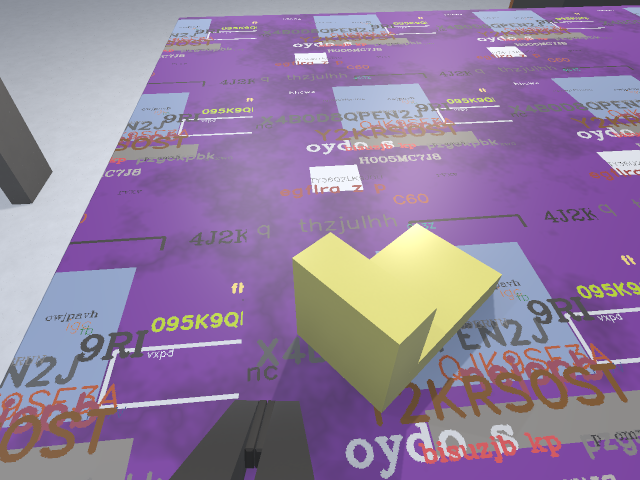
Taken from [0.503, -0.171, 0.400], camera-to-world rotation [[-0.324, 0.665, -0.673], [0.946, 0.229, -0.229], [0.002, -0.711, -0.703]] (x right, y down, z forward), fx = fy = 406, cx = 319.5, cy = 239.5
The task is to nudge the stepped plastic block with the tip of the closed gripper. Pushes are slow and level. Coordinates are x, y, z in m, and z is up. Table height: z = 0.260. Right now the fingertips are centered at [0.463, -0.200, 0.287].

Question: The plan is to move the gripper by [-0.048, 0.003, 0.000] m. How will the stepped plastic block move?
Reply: It slides, and turns clockwise by about 15° (seen from above).
